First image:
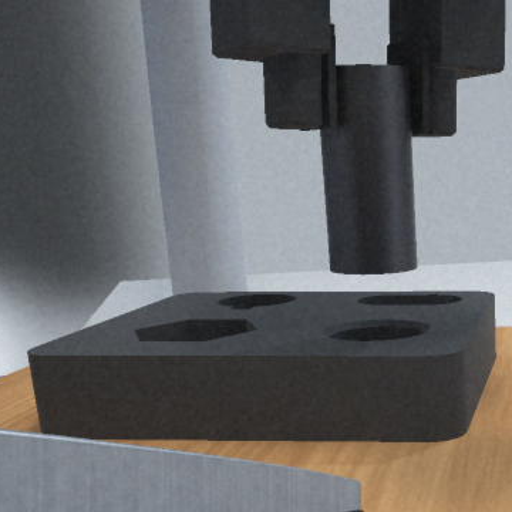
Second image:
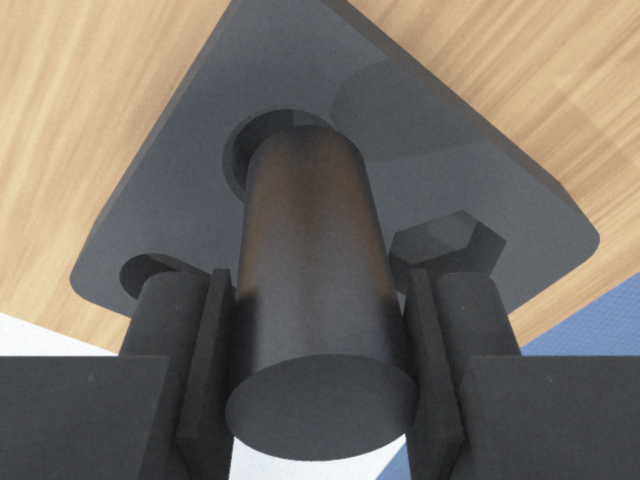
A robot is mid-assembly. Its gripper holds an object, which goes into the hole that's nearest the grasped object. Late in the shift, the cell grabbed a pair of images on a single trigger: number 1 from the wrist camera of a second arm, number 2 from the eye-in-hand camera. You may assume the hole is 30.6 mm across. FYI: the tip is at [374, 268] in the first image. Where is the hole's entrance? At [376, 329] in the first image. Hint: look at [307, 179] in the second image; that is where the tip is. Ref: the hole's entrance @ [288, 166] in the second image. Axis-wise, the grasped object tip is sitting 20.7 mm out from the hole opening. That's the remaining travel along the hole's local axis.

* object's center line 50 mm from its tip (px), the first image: [363, 93]
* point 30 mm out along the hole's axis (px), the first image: [371, 234]
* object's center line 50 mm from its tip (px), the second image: [321, 371]
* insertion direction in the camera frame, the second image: [-0.06, -0.64, 0.76]
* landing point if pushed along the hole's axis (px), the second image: [304, 133]
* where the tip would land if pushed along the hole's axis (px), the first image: [378, 336]

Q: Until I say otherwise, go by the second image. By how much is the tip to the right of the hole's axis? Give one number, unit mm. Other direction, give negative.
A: 4.3

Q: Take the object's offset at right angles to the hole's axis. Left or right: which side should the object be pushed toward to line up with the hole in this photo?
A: left

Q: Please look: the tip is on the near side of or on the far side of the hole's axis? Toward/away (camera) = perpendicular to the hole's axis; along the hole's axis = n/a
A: near side

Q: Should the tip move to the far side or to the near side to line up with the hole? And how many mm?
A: far side, 9.4 mm
